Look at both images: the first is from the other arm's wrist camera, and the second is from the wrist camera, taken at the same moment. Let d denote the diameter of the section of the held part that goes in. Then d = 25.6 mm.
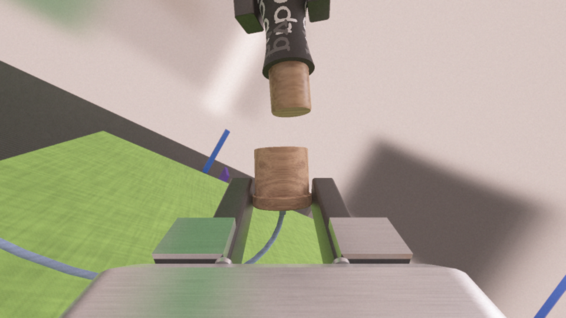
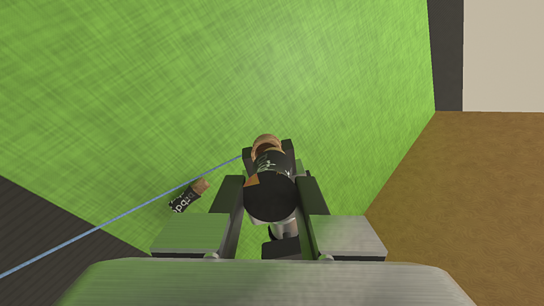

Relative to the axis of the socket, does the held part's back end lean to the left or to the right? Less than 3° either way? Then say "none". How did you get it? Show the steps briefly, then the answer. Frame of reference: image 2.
Tip at (273, 159)
50 mm back along its center line: (271, 181)
If it were straight, that would be at (274, 179)
The difference has a component of 3.0 px to the left
At about 1.42 px/mm, that's 3.0 / 1.42 = 2.1 mm
Its back end leans asin(2.1 / 50) = 2° that way, so its tip points to the right
=> none
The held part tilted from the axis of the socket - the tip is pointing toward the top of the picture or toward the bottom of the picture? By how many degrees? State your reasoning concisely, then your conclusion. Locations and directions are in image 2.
Tip at (273, 159)
50 mm back along its center line: (271, 181)
If it were straight, that would be at (274, 179)
The difference has a component of 1.7 px toward the bottom of the picture
At about 1.33 px/mm, that's 1.7 / 1.33 = 1.3 mm
Its back end leans asin(1.3 / 50) = 1° that way, so its tip points toward the top of the picture
=> Up, 1°
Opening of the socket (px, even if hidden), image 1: (280, 149)
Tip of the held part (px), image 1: (291, 112)
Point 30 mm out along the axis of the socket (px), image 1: (279, 102)
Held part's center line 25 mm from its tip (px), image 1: (288, 74)
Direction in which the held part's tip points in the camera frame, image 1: [0.07, 1.00, -0.03]
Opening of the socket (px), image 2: (266, 154)
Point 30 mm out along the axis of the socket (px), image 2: (265, 162)
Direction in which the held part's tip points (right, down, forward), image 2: [0.04, -0.26, 0.96]
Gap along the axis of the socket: 23.0 mm
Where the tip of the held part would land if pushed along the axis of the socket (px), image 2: (273, 154)
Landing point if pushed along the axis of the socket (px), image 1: (292, 148)
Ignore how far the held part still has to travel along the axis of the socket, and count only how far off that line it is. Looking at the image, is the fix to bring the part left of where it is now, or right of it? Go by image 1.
The fix is to bring it left.
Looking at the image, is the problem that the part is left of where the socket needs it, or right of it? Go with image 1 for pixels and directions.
It's right of it.
